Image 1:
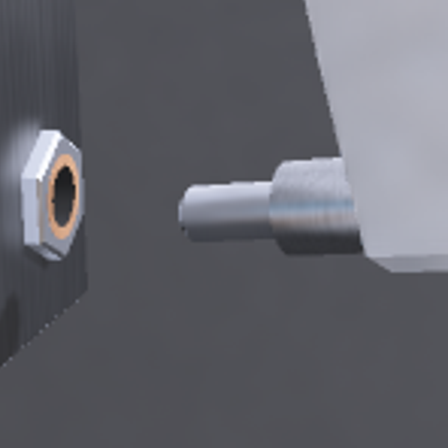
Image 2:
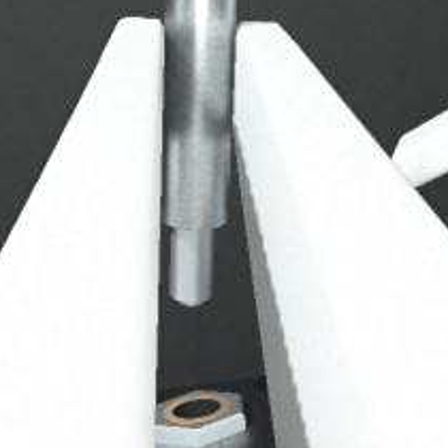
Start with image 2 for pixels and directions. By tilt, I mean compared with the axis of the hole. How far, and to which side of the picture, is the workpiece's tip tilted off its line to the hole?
8.3° to the left
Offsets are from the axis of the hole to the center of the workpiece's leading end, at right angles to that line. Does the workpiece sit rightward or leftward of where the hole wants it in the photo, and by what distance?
Rightward, 1 mm
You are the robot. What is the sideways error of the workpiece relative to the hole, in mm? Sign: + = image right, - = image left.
+1 mm
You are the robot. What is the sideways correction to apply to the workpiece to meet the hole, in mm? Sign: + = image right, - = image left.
-1 mm
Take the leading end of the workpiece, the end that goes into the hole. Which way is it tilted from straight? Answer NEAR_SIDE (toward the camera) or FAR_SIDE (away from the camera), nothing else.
FAR_SIDE
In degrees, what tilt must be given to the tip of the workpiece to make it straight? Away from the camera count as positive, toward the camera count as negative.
-9.6°
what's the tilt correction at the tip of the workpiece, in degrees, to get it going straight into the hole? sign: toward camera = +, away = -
+9.6°
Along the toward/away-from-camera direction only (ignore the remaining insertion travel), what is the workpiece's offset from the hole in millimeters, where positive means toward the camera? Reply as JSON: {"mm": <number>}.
{"mm": -1}
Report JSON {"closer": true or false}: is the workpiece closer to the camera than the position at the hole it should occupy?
{"closer": false}
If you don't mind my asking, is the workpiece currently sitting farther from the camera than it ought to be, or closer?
farther
